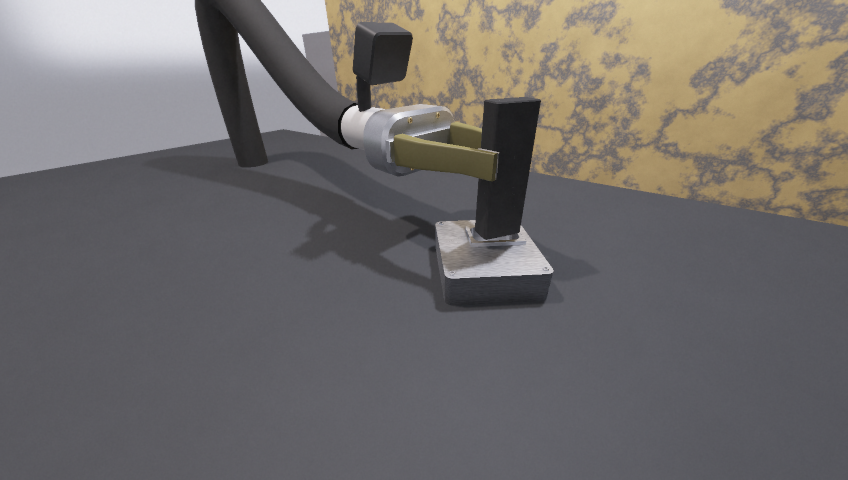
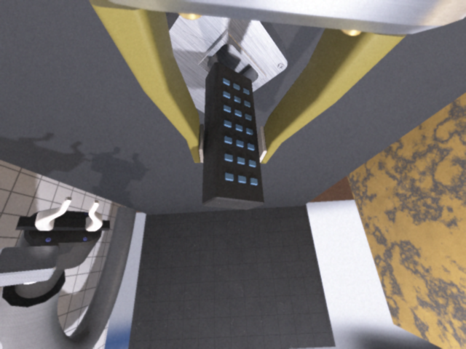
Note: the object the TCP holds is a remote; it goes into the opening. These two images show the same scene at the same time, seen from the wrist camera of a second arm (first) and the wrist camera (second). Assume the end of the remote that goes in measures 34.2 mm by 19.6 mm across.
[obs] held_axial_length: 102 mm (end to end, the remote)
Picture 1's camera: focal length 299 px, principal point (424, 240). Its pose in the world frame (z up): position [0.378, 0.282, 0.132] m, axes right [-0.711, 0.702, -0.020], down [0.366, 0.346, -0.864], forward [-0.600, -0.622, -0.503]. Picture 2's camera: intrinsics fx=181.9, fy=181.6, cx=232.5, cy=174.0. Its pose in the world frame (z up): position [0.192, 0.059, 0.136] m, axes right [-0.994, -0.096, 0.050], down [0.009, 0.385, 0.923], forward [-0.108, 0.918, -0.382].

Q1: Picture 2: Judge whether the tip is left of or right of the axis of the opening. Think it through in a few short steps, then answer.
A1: Tip at (228, 80), opening at (233, 70)
Gap along the axis ≈ 4.8 mm
Pushed straight in, it lands at (228, 75)
Its miss has a component of 5.5 px left
Scale that way ≈ 1.24 px/mm
Offset = 5.5 / 1.24 = 4.4 mm
So: left
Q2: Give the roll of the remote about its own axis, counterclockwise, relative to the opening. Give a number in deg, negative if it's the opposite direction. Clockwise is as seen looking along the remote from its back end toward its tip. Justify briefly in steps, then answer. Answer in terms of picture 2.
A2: Across its tip, its midline runs from (210, 70) to (245, 88)
Matched to the opening, that would run from (213, 66) to (241, 91)
So it's rolled about 16° counterclockwise
So: +16
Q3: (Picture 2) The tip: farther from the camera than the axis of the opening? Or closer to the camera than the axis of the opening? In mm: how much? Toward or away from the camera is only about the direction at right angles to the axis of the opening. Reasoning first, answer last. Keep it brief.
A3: Picture 2: tip at (228, 80), opening at (233, 70)
Picture 1: tip at (496, 231), opening at (494, 233)
Let g be the gap along the axis, d the offset away from picture 2's camera, and s the offset to the right in picture 2
s ≈ -4.5 mm
In picture 2 it looks 6.1 mm out along the axis: 0.61 g + 0.79 d + 0.02 s = 6.1
In picture 1 it looks 1.5 mm out along the axis: 0.88 g - 0.18 d + 0.44 s = 1.5
Solving: g = 4.8 mm, d = 4.1 mm
So: 4.1 mm farther
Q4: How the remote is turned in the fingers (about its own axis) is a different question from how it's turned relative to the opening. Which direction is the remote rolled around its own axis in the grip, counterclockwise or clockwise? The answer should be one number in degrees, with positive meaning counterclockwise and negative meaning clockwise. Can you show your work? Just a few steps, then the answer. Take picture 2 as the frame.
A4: Across its tip, its midline runs from (210, 70) to (245, 88)
Square in the fingers, that would run from (208, 78) to (248, 81)
So it's rolled about 26° clockwise
So: -26
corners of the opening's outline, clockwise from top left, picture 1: (469, 227), (512, 225), (521, 239), (474, 241)
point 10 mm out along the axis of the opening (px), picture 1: (495, 222)
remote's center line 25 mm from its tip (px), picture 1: (500, 204)
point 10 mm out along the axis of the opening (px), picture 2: (234, 79)
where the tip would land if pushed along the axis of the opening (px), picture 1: (496, 236)
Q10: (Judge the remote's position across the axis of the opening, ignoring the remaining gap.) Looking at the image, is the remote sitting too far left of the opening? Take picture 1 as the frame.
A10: No
